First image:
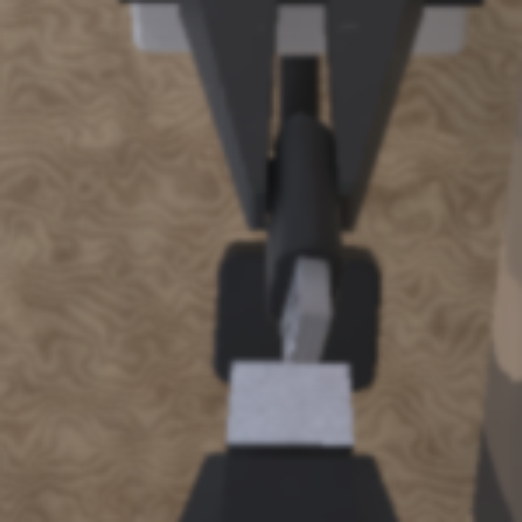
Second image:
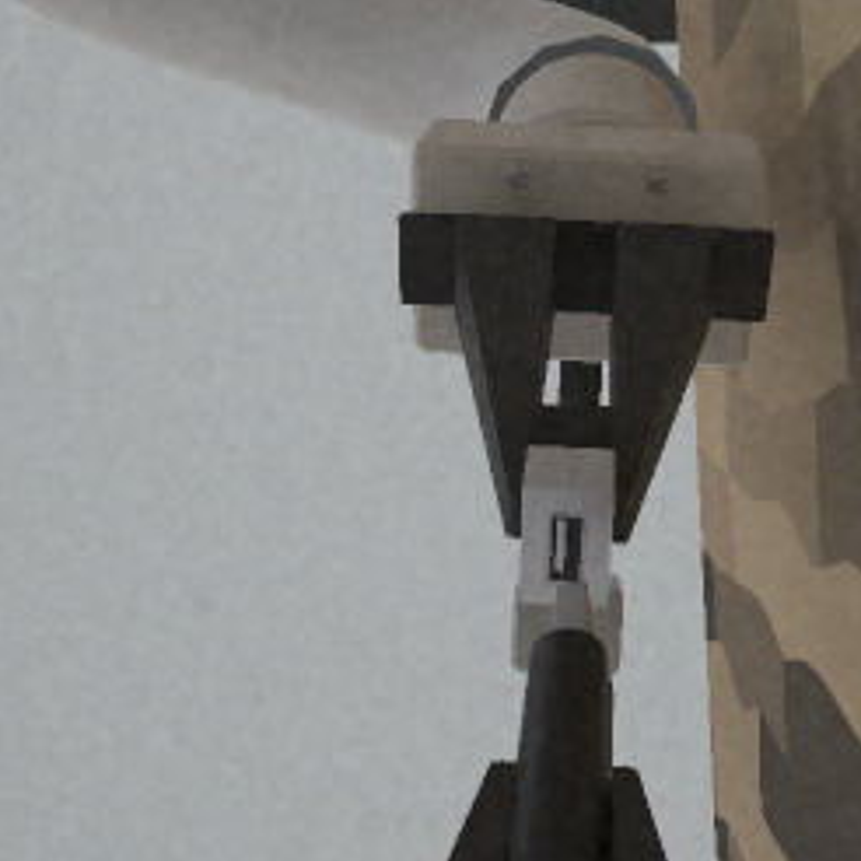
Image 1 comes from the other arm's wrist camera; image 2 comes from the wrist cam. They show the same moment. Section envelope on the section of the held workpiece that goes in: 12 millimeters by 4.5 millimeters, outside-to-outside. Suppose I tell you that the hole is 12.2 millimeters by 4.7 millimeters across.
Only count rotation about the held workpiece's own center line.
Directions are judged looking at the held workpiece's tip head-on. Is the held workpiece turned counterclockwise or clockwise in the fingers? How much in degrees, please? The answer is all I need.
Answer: 11° clockwise
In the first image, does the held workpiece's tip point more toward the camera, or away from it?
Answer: Toward
